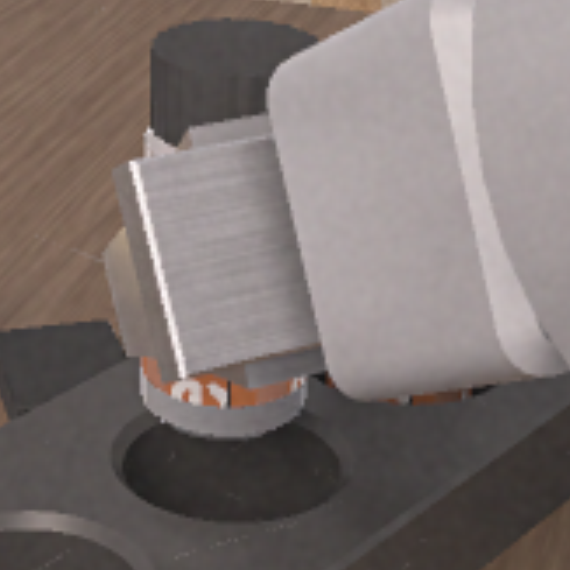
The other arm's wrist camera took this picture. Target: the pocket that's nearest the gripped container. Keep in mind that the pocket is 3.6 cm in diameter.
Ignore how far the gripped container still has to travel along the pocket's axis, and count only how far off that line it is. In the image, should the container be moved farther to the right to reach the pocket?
Yes
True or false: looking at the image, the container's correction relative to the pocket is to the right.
True
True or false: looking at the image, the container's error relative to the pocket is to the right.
False
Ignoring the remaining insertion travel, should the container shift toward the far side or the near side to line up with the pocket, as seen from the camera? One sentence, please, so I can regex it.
It should shift toward the near side.
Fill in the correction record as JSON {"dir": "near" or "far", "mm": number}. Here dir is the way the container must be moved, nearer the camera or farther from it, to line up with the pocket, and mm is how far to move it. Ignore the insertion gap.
{"dir": "near", "mm": 3}
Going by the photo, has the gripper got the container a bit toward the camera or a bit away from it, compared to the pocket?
A bit away from the camera, 3 mm.
